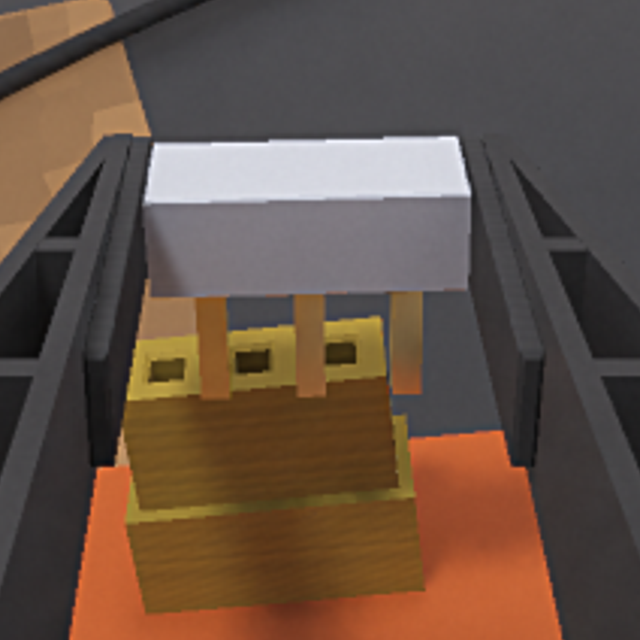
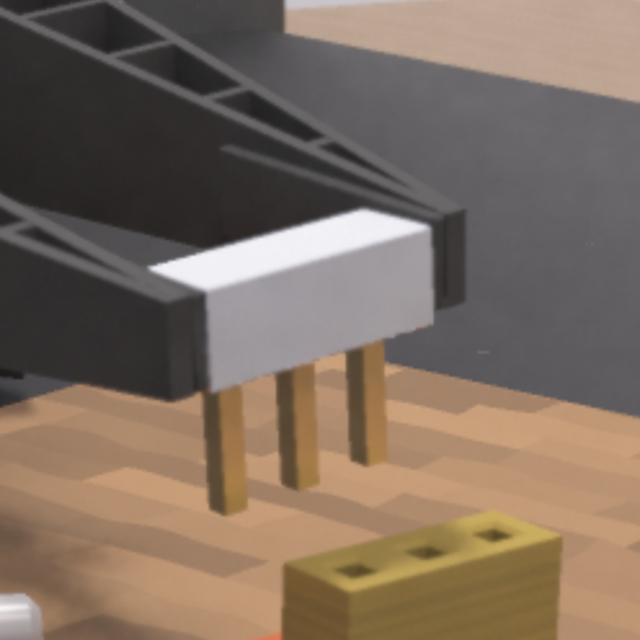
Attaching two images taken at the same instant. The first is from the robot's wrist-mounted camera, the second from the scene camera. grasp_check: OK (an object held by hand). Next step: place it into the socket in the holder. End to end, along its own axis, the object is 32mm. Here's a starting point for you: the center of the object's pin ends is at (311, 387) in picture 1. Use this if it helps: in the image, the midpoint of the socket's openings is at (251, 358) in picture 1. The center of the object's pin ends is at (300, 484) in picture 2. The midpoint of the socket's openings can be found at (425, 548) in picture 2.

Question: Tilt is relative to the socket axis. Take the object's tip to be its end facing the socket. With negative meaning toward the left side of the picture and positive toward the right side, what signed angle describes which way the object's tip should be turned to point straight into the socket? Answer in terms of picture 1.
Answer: +5°
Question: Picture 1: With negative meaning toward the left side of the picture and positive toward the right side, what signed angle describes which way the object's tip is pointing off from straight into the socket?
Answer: -5°
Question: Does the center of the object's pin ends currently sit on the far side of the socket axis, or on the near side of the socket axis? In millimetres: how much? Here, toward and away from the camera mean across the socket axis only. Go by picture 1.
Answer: Near side, 16 mm
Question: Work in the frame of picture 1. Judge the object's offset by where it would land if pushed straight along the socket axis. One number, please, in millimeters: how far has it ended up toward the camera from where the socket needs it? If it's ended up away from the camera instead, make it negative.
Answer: +16 mm
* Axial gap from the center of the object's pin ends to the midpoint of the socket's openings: 6 mm
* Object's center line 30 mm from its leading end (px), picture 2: (289, 263)
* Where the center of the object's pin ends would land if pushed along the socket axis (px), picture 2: (298, 530)
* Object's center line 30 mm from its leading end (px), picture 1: (306, 183)
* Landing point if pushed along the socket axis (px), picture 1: (316, 425)
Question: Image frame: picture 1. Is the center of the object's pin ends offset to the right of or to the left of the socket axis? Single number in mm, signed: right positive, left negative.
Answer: +7
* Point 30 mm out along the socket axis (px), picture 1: (220, 172)
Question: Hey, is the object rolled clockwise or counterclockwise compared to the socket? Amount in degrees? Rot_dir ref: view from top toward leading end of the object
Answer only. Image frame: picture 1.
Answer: 0°
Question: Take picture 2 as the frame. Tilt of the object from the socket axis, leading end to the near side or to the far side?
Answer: Far side
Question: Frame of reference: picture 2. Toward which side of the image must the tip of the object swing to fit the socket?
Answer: Left
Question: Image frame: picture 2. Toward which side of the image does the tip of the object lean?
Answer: Right
